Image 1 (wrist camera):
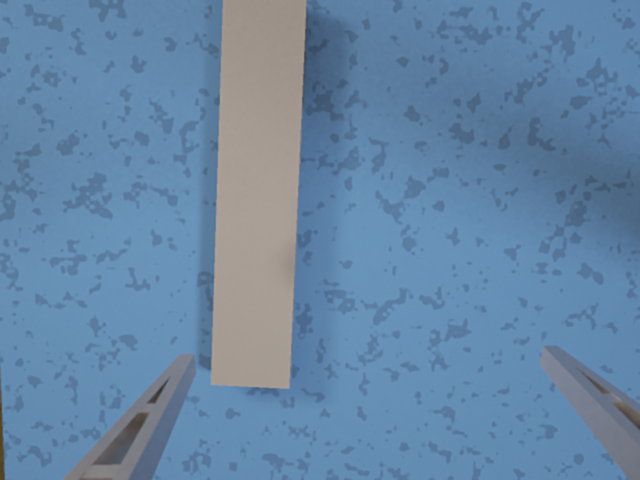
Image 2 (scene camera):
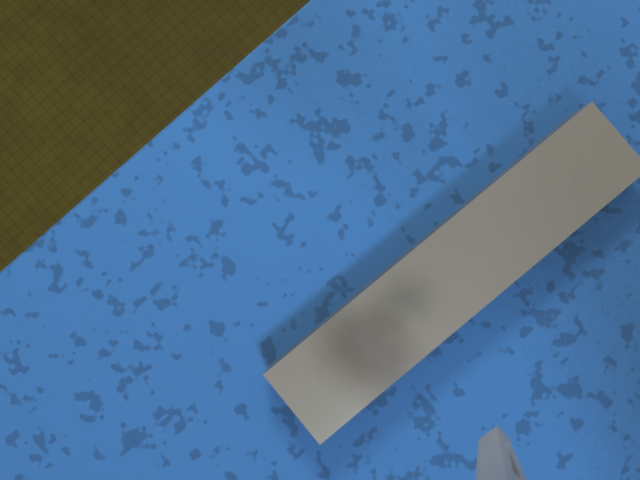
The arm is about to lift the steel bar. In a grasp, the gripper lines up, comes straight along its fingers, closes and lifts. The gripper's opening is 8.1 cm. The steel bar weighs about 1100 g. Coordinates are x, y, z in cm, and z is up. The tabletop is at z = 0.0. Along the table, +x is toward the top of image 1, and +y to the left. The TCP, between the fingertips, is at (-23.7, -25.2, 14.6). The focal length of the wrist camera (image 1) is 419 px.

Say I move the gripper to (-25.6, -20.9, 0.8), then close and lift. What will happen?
It swings in the fingers, since they grip too far from its center of mass.

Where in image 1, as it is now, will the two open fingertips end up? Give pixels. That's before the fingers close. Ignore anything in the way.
(192, 306) and (335, 303)

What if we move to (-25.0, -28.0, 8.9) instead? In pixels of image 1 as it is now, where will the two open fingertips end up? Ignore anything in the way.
(316, 339) and (533, 334)

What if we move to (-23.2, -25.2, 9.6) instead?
(237, 297) and (467, 292)

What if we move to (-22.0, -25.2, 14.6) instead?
(193, 289) and (544, 281)

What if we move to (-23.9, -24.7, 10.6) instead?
(214, 324) and (460, 318)

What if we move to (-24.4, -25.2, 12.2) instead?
(220, 354) and (498, 348)

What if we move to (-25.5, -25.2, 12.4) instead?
(219, 394) and (499, 388)
